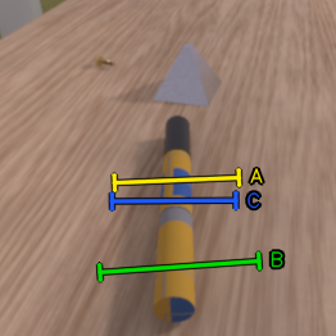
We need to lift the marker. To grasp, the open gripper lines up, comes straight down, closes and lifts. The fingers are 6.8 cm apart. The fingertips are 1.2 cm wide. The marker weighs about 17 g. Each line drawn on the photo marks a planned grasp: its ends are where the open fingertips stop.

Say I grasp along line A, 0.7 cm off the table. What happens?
It's held firmly, and lifts cleanly.
